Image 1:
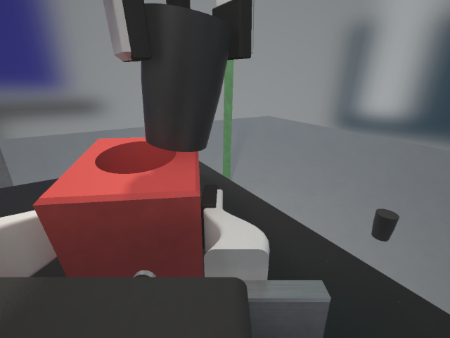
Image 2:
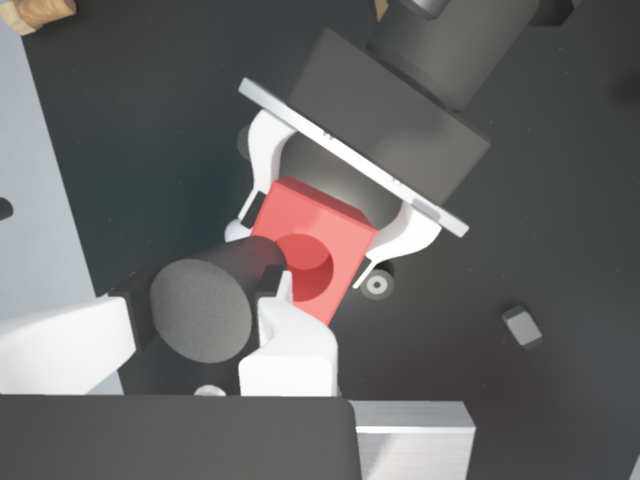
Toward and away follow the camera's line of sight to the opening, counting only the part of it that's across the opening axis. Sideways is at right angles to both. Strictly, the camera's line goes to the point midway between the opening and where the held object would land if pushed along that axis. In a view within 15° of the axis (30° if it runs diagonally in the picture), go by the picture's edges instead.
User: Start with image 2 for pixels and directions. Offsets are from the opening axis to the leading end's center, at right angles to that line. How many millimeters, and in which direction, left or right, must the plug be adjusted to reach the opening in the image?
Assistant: 16 mm, right
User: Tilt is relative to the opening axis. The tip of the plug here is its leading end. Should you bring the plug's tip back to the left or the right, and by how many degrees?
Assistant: The left, 10°
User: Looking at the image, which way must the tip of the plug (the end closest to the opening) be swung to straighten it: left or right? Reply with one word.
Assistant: left
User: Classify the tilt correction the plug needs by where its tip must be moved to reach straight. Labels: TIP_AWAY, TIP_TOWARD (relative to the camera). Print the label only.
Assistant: TIP_AWAY
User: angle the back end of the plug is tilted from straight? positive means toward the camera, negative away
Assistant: -5°
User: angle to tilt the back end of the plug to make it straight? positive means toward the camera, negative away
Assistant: +5°
